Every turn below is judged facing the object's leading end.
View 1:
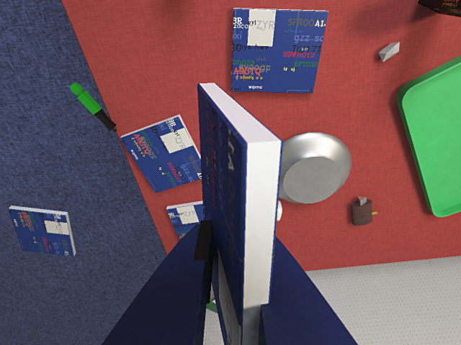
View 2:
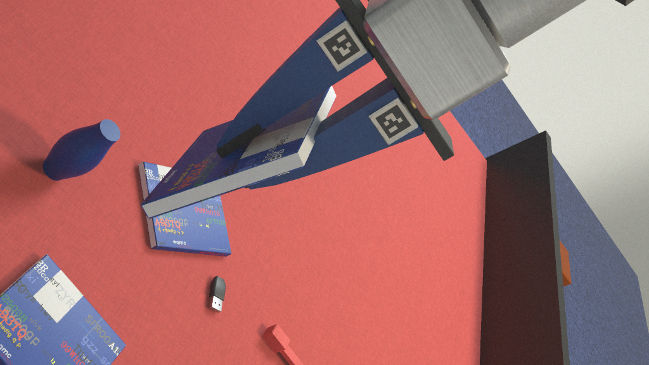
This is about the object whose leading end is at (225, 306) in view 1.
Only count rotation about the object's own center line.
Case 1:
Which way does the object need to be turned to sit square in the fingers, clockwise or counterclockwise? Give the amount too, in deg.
12.0° counterclockwise
